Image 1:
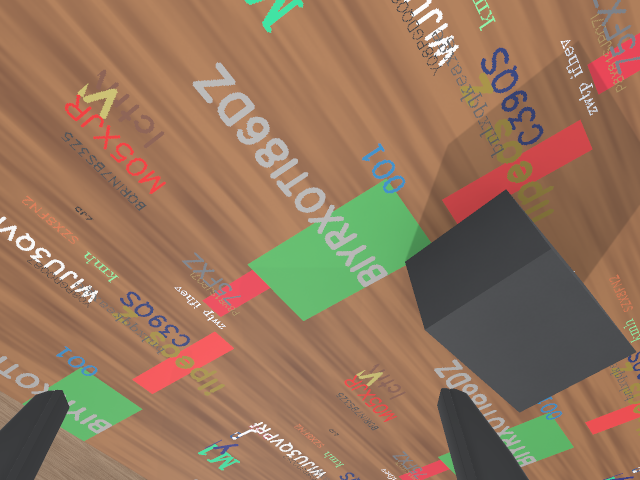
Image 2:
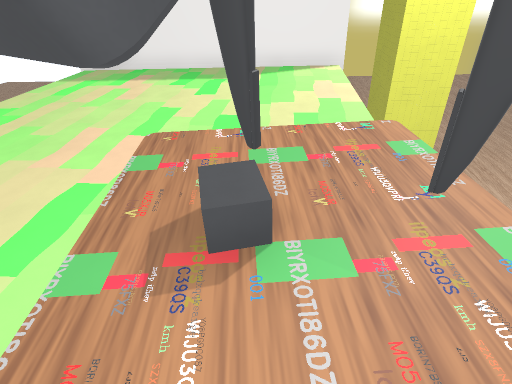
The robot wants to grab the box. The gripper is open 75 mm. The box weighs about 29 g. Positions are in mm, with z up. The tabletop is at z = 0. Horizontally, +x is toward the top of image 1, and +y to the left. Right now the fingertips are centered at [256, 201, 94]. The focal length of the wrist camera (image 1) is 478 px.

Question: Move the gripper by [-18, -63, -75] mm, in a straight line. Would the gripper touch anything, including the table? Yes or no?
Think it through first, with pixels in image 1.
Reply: Path of the gripper's tip: [254, 396] to [455, 254]
Height above the table: 94 mm to 19 mm
After 73 mm, a finger hits the box at [537, 285].
Answer: Yes
